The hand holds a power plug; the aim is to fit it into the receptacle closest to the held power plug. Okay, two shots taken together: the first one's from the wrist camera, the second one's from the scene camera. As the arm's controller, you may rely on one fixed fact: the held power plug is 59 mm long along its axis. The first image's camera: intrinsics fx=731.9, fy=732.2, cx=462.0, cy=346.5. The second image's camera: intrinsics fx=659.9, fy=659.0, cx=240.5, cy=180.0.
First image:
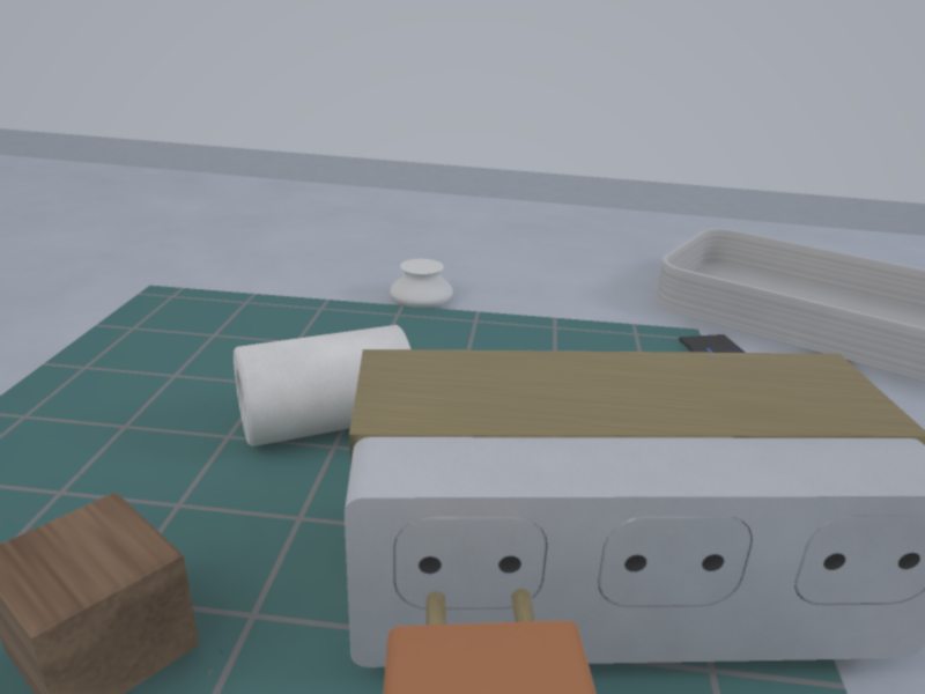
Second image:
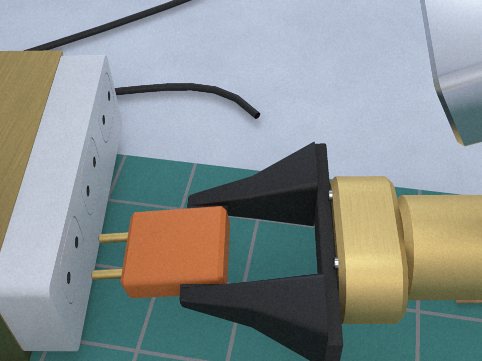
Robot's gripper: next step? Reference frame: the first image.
Tilt the power plug's back end 7° further from the camera, pivoting on its tip. Twist it 2° clockwise, as seen from its back end. Move the power plug 1.3 mm to the left. Then guide it straight in.

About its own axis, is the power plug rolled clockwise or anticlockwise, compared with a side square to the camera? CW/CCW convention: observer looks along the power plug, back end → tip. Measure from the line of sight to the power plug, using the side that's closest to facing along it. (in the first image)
Clockwise
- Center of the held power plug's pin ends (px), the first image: (478, 596)
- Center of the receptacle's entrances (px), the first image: (470, 564)
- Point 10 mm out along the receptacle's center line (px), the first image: (472, 596)
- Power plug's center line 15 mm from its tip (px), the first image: (482, 644)
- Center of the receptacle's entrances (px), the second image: (72, 259)
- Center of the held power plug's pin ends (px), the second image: (96, 256)
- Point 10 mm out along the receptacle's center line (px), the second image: (95, 259)
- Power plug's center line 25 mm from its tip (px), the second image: (150, 253)
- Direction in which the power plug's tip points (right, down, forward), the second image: [-0.99, 0.08, 0.14]
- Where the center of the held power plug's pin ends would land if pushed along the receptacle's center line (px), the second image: (73, 256)
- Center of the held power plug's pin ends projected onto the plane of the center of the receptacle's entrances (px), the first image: (475, 563)

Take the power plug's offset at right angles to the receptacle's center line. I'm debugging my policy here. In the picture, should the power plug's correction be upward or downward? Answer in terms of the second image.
Downward

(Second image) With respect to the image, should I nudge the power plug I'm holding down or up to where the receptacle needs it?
down
